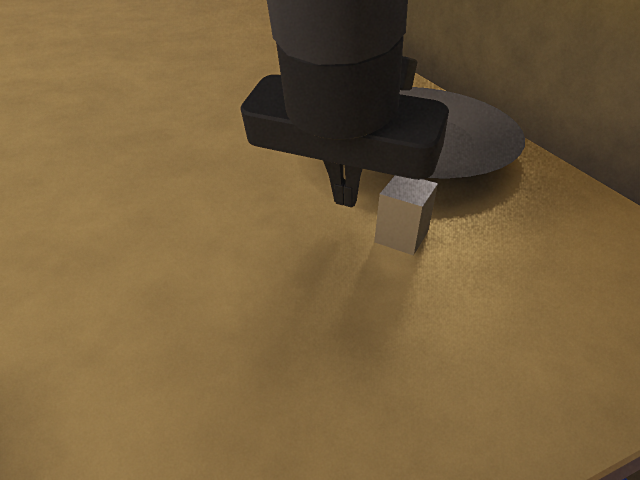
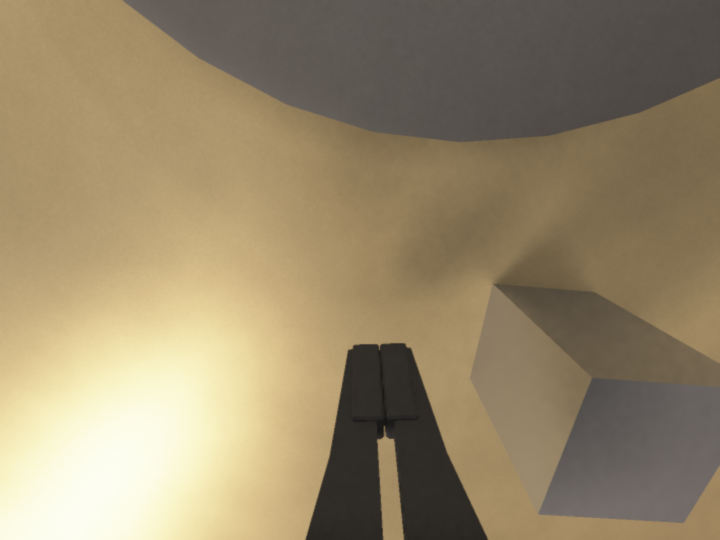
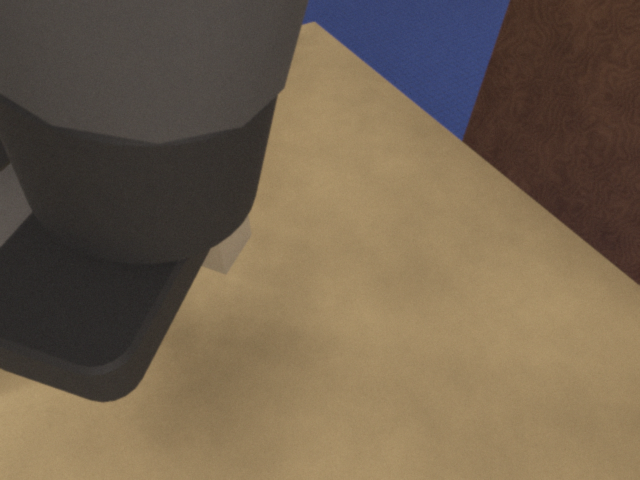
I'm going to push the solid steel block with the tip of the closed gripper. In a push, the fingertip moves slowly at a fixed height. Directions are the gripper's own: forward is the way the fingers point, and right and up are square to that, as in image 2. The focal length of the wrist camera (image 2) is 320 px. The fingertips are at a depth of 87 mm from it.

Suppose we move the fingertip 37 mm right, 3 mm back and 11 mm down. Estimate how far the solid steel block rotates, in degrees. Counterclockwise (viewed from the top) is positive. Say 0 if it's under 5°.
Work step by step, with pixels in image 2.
The push goes from [379, 353] to [510, 382].
In image 2, it goes mostly right.
The center of mass is at [571, 382]. Projected to the push's height, it's at [556, 366].
The push's line passes below the center of mass.
Pushing right, below the center of mass, turns it counterclockwise.
Answer: 32

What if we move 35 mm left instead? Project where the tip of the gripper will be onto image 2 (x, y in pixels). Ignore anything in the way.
[253, 357]
